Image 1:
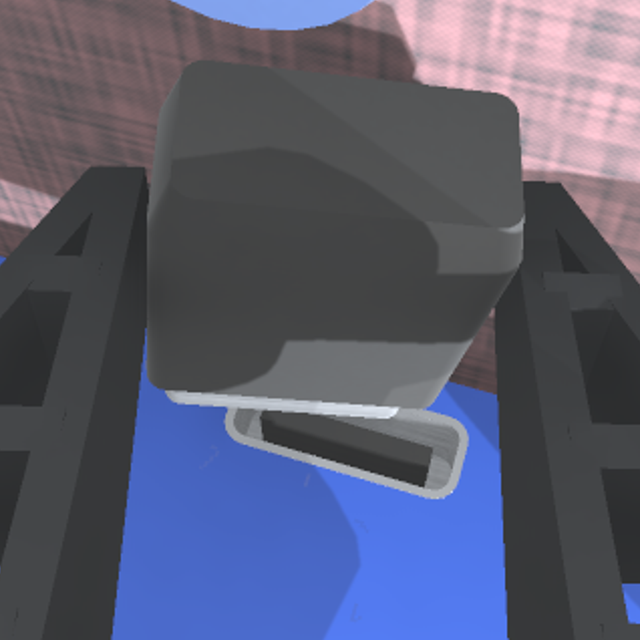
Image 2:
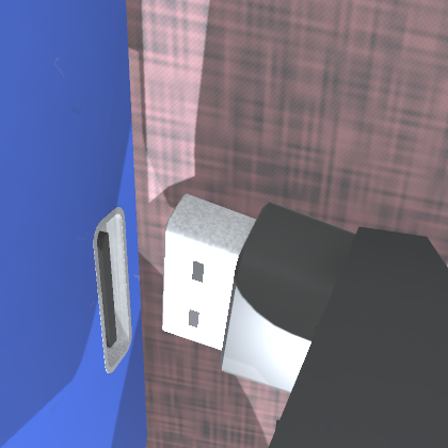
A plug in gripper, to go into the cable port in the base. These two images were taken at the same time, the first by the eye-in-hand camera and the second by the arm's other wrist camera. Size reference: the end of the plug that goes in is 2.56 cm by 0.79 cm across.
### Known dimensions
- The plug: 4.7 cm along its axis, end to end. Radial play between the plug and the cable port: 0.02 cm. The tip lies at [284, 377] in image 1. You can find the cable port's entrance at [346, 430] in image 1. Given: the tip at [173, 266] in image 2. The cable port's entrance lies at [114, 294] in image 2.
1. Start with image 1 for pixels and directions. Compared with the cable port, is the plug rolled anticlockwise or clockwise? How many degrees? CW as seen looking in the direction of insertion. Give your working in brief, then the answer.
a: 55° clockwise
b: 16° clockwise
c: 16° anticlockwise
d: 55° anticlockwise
Across its tip, its midline runs from [166, 368] to [398, 386]
Matched to the cable port, that would run from [174, 339] to [394, 416]
So it's rolled about 16° anticlockwise
So: c
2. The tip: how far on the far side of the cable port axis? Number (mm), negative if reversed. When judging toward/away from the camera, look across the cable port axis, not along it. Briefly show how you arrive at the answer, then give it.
Image 1: tip at [284, 377], cable port at [346, 430]
Image 2: tip at [173, 266], cable port at [114, 294]
Let g be the gap along the axis, d the offset away from image 1's camera, and s the offset to the right in image 1
s ≈ -6.8 mm
In image 1 it looks 5.5 mm out along the axis: 0.37 g + 0.93 d + 0.06 s = 5.5
In image 2 it looks 7.3 mm out along the axis: 0.93 g + 0.21 d + 0.31 s = 7.3
Solving: g = 9.5 mm, d = 2.6 mm
So: 2.6
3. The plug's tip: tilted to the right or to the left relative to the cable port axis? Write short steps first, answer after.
Tip at [284, 377]
30 mm back along its center line: [320, 252]
If it were straight, that would be at [272, 235]
The difference has a component of 48.0 px to the right
At about 11.46 px/mm, that's 48.0 / 11.46 = 4.2 mm
Its rear end leans asin(4.2 / 30) = 8° that way, so its tip points to the left
So: Left
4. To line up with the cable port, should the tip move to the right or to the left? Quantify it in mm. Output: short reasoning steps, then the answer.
Tip at [284, 377], cable port at [346, 430]
Gap along the axis ≈ 9.5 mm
Pushed straight in, it lands at [287, 411]
Its miss has a component of 58.6 px to the left
Scale that way ≈ 8.57 px/mm
Offset = 58.6 / 8.57 = 6.8 mm
So: Right, 6.8 mm
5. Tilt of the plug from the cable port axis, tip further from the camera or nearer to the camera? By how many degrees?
Further, 3°
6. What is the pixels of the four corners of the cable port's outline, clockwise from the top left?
[252, 369], [463, 428], [445, 494], [228, 431]
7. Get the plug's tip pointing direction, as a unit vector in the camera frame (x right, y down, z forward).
[-0.16, 0.45, 0.88]
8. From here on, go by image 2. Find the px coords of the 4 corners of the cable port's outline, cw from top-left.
[95, 232], [121, 209], [129, 343], [108, 371]
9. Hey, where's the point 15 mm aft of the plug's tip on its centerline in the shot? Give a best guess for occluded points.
[266, 299]
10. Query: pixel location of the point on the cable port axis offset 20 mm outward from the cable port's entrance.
[237, 320]
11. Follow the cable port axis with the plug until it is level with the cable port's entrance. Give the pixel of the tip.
[111, 253]
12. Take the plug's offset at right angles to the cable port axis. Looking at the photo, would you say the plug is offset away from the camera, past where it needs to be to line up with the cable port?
No
